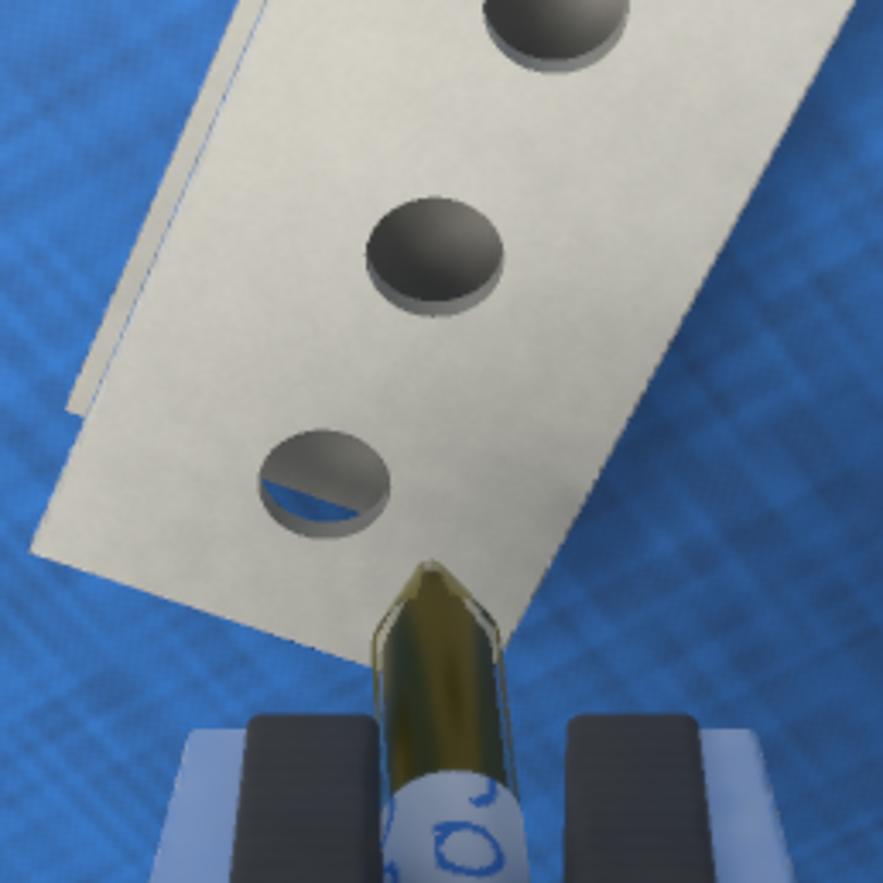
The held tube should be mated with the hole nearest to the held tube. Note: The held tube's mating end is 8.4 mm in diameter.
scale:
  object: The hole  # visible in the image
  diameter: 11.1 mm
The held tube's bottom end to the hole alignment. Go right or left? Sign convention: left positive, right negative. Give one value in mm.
0.2
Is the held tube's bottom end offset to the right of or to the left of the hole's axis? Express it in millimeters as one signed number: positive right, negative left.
0.2
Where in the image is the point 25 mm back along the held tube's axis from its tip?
(452, 840)
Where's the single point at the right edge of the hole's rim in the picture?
(504, 259)
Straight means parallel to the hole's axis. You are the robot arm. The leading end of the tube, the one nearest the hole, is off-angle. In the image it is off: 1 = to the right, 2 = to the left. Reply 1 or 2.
2
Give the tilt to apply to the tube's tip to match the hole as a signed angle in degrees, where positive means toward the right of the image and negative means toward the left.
+4°
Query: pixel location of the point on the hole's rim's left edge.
(365, 256)
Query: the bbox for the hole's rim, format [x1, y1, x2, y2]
[365, 197, 504, 317]
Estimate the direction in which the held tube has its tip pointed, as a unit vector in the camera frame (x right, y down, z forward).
[-0.07, -0.42, 0.90]
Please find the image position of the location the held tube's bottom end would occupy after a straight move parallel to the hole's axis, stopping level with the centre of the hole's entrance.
(437, 291)
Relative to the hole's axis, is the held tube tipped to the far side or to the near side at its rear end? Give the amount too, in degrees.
0°
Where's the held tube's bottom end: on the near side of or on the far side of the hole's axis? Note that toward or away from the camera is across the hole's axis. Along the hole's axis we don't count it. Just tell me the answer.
Far side
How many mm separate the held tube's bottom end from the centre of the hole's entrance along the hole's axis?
35.8 mm
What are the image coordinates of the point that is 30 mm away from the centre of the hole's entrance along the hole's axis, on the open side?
(429, 482)
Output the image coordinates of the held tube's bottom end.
(430, 572)
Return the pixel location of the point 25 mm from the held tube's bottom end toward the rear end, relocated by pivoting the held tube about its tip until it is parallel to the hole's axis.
(423, 841)
